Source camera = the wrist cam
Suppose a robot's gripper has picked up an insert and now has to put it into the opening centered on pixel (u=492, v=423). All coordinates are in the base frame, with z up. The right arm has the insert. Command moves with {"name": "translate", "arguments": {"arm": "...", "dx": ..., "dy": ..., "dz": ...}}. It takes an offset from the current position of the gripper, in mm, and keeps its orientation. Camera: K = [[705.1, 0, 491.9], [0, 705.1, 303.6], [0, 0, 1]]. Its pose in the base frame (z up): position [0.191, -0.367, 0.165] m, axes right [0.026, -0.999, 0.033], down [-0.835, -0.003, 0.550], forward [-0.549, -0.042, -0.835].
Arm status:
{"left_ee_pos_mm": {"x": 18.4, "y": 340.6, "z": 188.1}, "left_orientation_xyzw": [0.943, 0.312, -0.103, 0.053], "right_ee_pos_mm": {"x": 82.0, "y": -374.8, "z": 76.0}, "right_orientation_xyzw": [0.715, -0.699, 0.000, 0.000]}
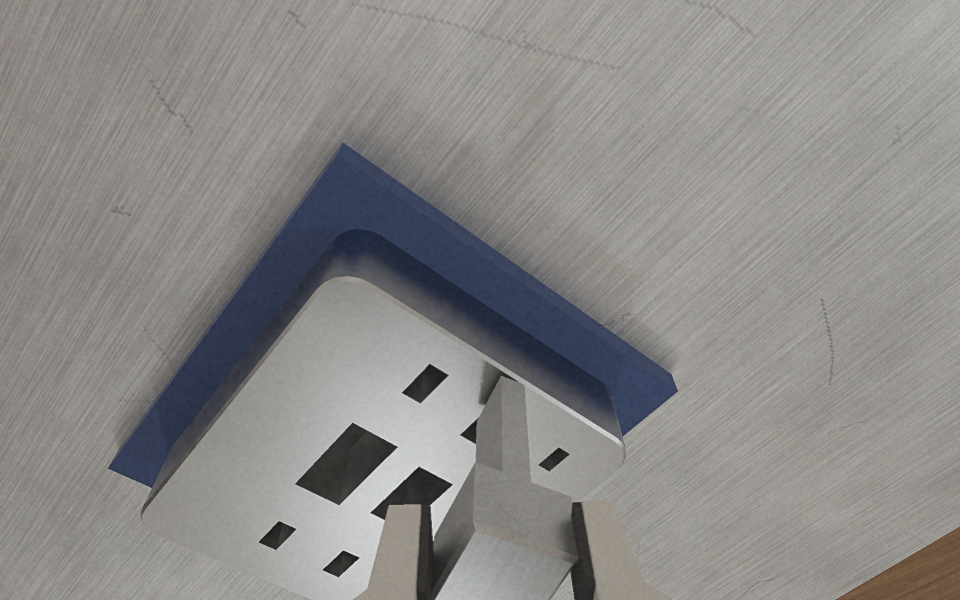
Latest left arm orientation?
[0.943, 0.312, -0.103, 0.053]
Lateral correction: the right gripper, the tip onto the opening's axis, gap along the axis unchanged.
{"name": "translate", "arguments": {"arm": "right", "dx": -9.1, "dy": 1.7, "dz": 0.0}}
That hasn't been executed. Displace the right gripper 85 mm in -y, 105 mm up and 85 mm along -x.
{"name": "translate", "arguments": {"arm": "right", "dx": -85.0, "dy": -85.0, "dz": 105.0}}
